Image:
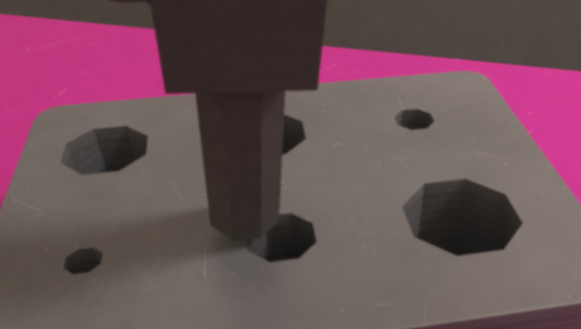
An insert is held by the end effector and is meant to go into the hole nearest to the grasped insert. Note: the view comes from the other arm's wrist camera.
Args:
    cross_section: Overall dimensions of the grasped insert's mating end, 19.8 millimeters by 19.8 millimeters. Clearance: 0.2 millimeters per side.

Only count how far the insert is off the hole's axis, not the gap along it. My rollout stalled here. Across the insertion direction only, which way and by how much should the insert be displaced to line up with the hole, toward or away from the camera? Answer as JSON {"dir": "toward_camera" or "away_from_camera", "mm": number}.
{"dir": "toward_camera", "mm": 6.8}
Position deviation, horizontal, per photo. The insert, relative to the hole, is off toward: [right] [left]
Left
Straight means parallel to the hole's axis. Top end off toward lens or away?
toward
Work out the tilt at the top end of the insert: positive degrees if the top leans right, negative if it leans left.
+4°
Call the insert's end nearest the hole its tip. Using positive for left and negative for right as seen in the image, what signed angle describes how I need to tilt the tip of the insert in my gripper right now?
-4°
